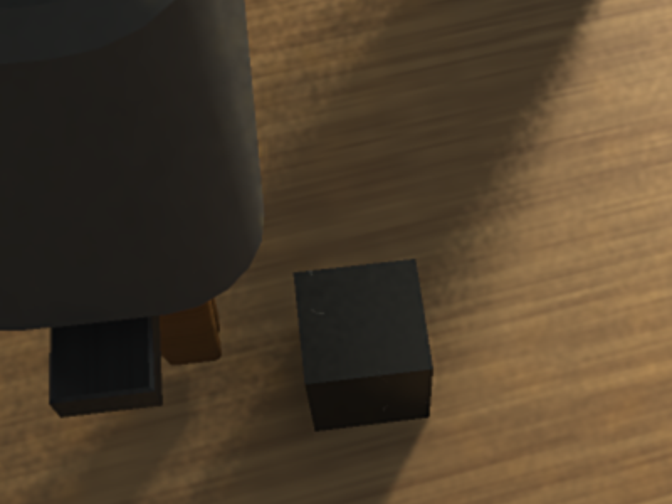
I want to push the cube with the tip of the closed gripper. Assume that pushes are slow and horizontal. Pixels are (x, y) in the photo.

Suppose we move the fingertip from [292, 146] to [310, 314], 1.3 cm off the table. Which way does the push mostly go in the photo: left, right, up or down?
down

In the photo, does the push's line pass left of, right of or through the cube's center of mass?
Left of it

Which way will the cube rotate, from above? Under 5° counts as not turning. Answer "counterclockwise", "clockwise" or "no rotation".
counterclockwise
